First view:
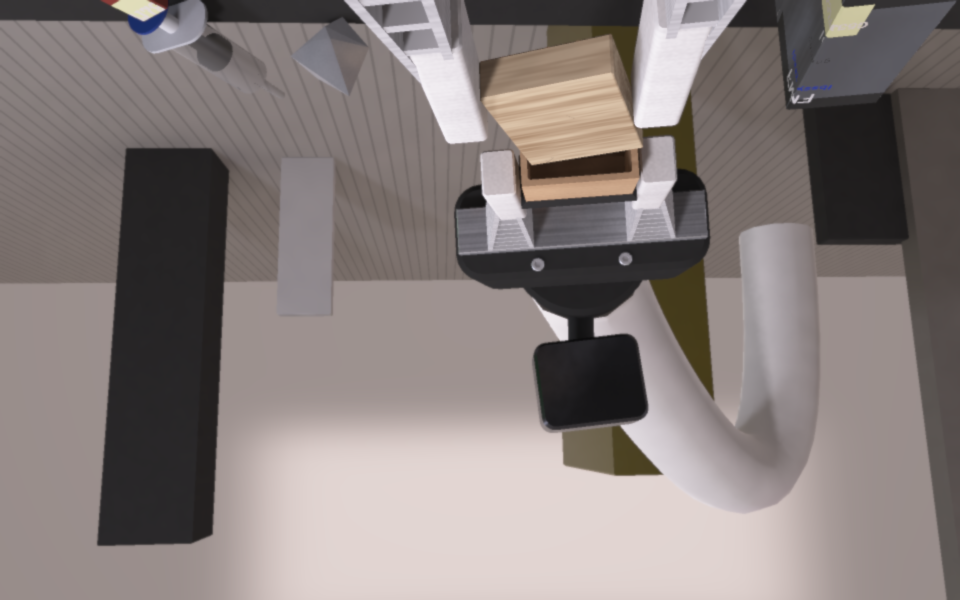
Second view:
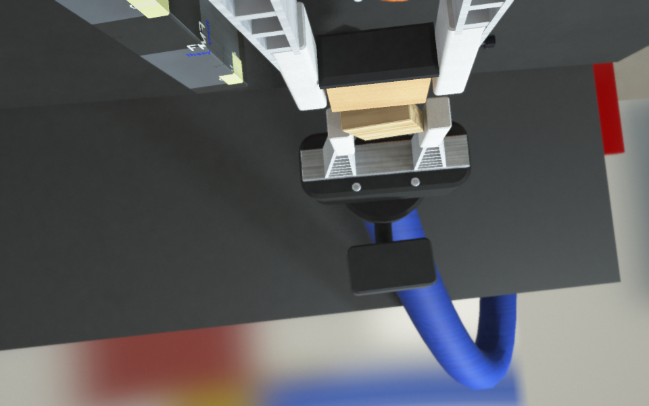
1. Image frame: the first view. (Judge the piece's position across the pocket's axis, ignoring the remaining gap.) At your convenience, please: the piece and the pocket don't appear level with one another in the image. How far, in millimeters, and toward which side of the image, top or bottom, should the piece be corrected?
Toward the top, 0.6 mm

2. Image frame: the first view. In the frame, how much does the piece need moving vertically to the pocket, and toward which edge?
0.6 mm, toward the top edge

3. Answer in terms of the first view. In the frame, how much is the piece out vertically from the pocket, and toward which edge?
0.6 mm, toward the bottom edge

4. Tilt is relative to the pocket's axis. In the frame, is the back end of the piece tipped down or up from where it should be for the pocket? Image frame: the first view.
up

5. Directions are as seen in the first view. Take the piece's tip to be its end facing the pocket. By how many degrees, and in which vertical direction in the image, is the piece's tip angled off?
9° down

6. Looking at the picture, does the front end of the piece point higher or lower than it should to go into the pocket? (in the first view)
lower

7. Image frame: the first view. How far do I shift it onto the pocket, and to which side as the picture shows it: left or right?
1.1 mm to the left

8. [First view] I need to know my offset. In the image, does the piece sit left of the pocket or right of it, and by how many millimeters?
Right of it, 1.1 mm

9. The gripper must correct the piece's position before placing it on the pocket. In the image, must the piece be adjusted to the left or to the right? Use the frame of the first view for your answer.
To the left

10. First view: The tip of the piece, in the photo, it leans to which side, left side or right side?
right

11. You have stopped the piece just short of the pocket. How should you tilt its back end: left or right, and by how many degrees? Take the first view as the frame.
Right, 14°

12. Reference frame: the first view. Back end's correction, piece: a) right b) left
a
